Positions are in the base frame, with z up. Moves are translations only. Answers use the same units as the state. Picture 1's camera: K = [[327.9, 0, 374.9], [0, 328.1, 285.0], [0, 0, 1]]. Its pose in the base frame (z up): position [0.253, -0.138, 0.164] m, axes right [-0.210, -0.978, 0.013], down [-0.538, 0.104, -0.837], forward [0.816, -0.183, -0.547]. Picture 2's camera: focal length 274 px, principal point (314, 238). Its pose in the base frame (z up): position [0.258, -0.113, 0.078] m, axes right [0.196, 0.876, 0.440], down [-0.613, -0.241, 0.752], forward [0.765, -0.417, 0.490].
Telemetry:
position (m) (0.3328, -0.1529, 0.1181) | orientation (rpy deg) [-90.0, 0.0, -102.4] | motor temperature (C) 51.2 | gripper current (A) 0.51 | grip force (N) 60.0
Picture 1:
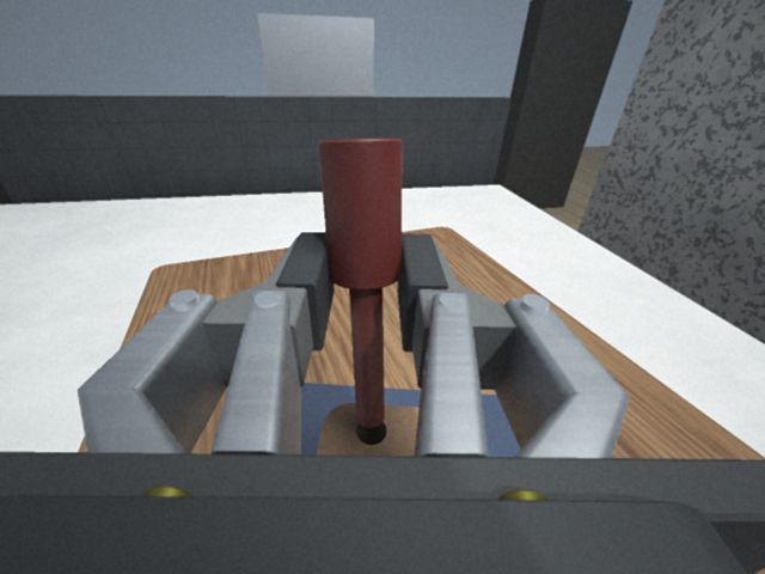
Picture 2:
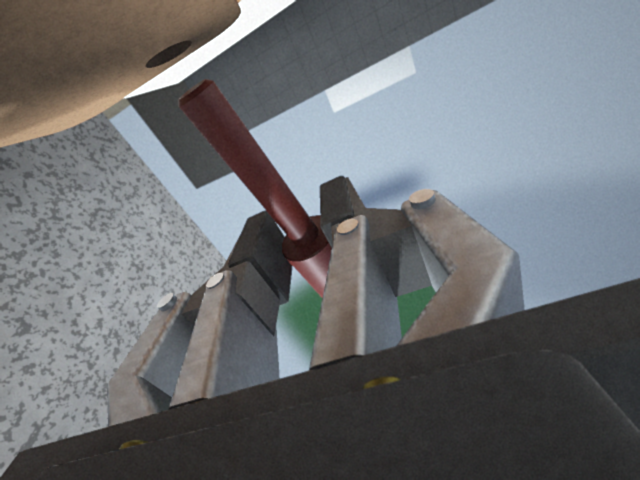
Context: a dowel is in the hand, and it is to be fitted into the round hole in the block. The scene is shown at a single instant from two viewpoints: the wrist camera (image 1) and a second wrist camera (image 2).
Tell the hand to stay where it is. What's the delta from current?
(0.0000, 0.0000, 0.0000)
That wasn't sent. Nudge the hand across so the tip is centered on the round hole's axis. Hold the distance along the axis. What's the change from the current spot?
(0.0003, -0.0004, 0.0000)
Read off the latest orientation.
[-90.0, 0.0, -102.4]
